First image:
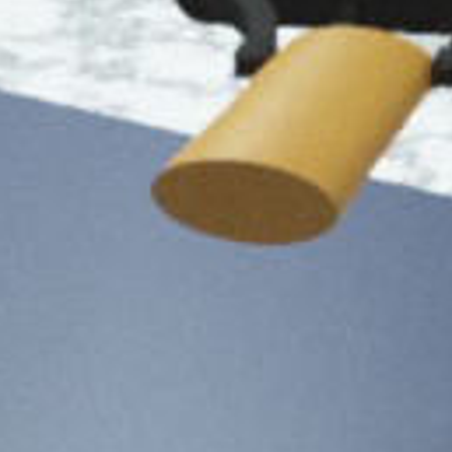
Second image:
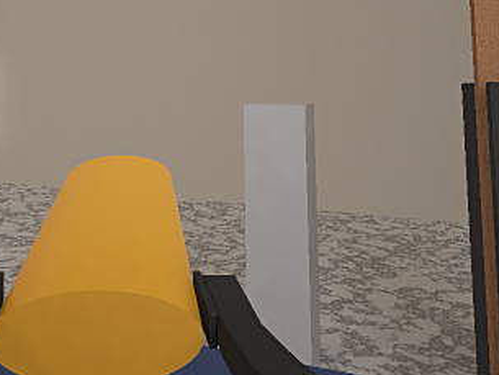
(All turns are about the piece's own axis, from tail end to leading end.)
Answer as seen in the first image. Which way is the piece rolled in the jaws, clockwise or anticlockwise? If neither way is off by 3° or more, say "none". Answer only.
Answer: Clockwise

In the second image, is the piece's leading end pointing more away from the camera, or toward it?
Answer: Away

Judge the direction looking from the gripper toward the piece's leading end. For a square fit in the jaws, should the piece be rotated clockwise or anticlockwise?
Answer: Clockwise
